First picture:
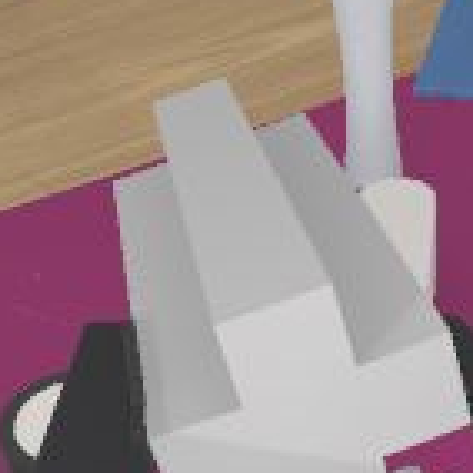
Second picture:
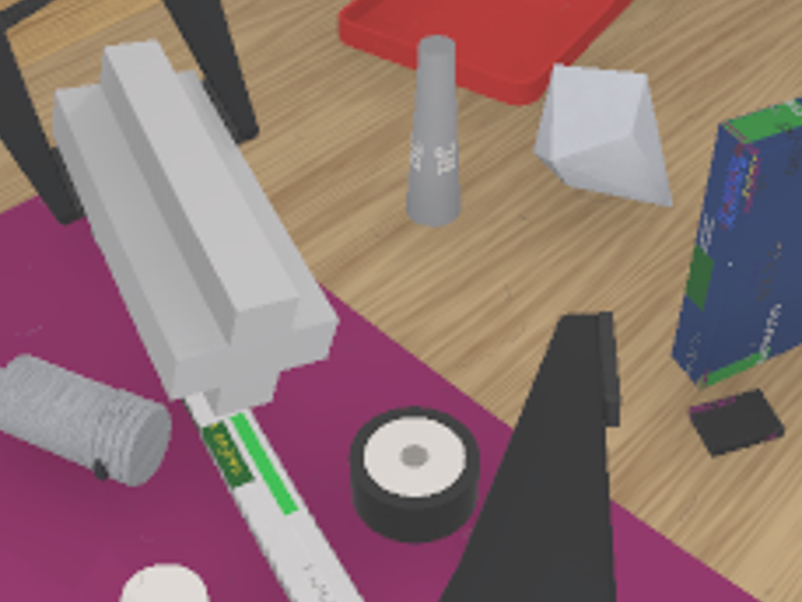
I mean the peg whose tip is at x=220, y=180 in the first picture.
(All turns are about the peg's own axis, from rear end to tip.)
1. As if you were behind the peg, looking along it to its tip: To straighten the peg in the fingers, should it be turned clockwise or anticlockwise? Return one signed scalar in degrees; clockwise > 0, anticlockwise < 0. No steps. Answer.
21
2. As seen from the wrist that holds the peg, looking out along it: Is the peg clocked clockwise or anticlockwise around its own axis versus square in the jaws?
Anticlockwise
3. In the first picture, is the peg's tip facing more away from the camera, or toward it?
Away
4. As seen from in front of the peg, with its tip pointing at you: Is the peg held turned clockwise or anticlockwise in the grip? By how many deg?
21 degrees clockwise
